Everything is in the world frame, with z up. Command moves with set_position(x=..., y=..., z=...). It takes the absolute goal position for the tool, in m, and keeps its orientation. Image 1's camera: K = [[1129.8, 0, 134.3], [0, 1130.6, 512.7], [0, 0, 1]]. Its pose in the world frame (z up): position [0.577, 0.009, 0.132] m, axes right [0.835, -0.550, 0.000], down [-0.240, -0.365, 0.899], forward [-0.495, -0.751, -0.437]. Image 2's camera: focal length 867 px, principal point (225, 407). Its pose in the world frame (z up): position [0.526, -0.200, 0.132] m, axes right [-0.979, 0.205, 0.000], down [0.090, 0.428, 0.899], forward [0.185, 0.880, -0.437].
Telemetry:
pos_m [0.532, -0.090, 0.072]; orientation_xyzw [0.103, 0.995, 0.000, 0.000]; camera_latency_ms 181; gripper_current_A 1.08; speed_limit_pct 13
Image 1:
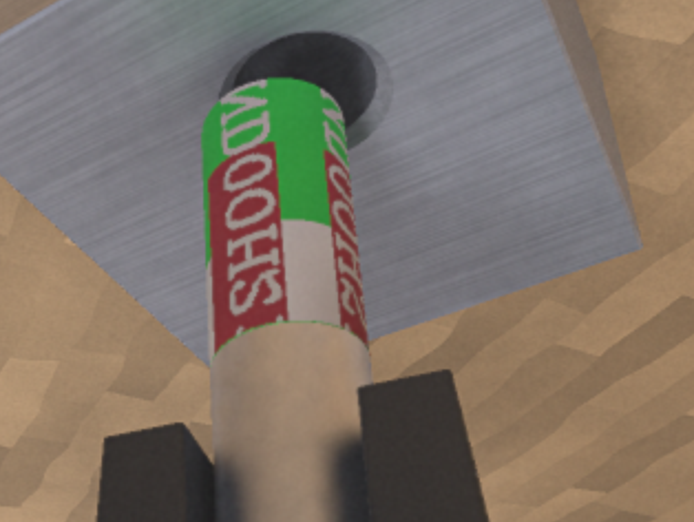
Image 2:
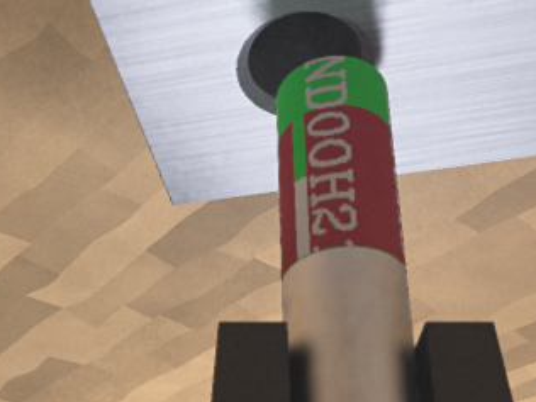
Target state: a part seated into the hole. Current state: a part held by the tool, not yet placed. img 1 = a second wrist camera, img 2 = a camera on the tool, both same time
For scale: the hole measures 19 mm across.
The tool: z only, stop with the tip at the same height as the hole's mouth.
set_position(x=0.532, y=-0.090, z=0.067)
